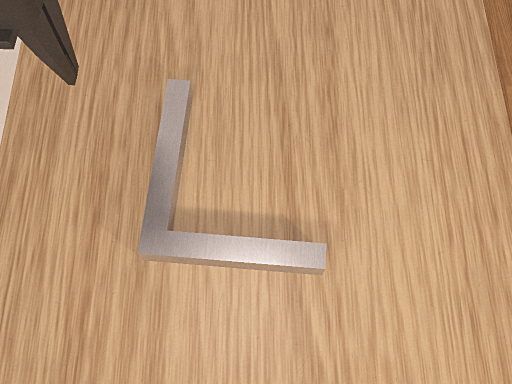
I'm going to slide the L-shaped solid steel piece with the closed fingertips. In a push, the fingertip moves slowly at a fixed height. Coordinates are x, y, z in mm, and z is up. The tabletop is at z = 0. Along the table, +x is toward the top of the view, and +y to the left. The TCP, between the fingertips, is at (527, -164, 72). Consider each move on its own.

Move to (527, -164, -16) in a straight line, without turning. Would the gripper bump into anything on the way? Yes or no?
Yes

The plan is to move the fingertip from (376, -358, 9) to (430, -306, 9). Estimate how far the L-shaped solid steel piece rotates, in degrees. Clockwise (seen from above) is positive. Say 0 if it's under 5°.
-19

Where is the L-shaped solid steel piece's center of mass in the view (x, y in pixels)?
(200, 203)

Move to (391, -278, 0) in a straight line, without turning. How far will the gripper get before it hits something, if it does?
About 135 mm

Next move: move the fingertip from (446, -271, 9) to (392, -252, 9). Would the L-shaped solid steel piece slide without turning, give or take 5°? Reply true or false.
false

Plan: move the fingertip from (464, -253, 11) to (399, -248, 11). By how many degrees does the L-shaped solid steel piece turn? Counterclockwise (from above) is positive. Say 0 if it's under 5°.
0
